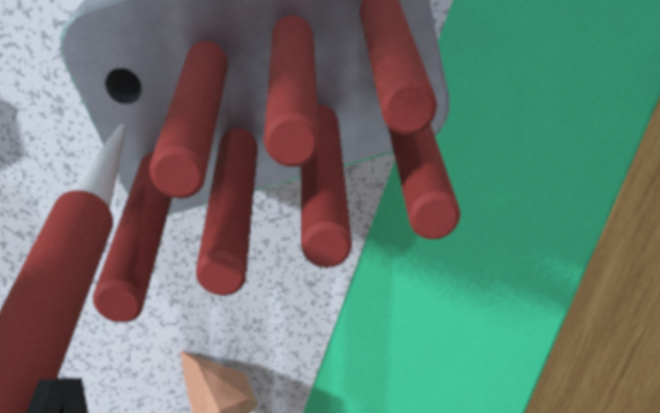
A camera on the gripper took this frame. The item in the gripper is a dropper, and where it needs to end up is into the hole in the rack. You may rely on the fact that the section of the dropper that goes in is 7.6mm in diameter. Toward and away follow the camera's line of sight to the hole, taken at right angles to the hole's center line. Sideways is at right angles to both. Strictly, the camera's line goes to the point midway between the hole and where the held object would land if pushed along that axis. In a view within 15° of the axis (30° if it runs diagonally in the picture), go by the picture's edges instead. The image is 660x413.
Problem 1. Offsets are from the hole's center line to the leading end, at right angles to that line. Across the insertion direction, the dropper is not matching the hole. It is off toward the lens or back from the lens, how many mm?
Toward the lens, 6.4 mm.

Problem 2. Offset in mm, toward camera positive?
6.4 mm

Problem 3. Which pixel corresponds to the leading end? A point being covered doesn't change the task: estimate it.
(122, 127)

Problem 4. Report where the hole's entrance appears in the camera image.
(123, 86)

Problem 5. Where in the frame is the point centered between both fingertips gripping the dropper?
(1, 397)

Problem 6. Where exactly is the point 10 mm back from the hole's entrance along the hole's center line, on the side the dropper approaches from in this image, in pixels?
(116, 100)

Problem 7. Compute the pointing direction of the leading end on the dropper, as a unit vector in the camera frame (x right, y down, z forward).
[-0.08, -0.62, 0.78]

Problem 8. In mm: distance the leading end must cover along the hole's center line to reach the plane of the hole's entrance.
37.2 mm

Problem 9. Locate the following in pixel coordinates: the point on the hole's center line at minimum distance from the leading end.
(94, 146)

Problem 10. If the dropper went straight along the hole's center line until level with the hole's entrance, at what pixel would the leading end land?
(147, 69)

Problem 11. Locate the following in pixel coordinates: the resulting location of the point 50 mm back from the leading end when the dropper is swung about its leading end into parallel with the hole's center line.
(70, 246)

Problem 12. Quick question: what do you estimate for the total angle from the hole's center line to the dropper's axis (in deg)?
0°

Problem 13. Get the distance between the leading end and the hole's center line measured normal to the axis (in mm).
7.2 mm
